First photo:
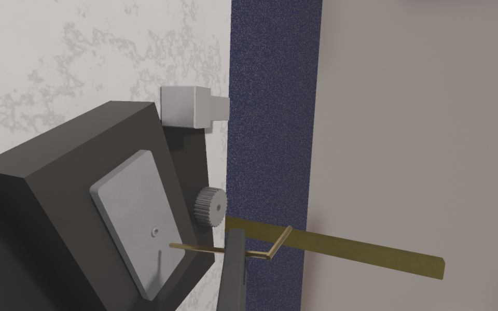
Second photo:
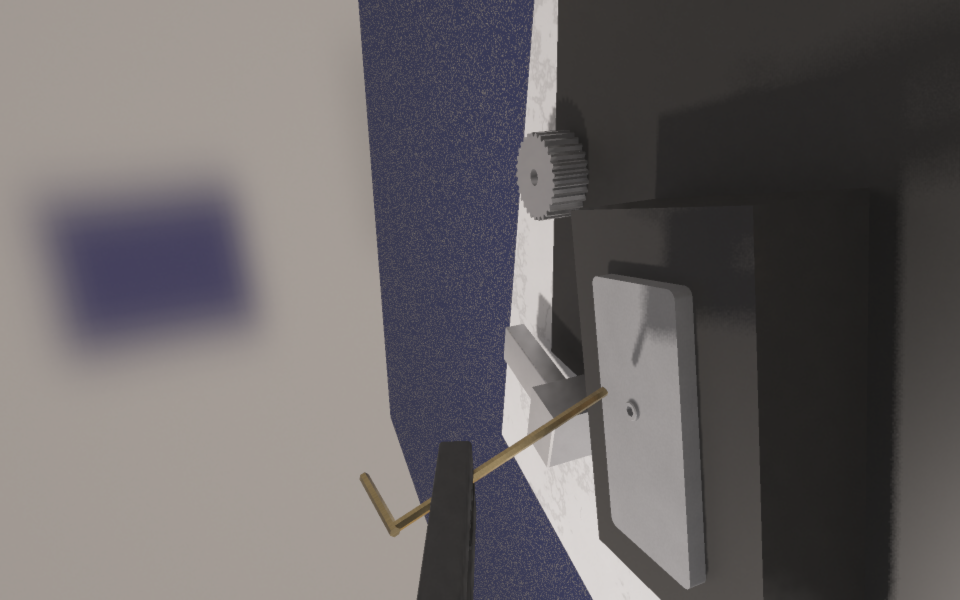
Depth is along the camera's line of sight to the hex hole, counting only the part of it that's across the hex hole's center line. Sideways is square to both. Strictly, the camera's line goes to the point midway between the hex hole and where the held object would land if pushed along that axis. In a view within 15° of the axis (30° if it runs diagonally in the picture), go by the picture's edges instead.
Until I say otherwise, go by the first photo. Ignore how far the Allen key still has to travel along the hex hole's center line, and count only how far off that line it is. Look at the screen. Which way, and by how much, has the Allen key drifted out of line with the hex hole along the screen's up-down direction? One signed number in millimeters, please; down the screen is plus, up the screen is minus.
+6.3 mm

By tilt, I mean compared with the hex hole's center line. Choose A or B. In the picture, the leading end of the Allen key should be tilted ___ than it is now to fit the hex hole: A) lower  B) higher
B

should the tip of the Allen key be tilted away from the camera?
no

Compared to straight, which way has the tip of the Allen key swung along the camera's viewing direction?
Away from the camera

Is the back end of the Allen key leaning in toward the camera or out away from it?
toward

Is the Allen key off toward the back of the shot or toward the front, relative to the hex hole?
Toward the back
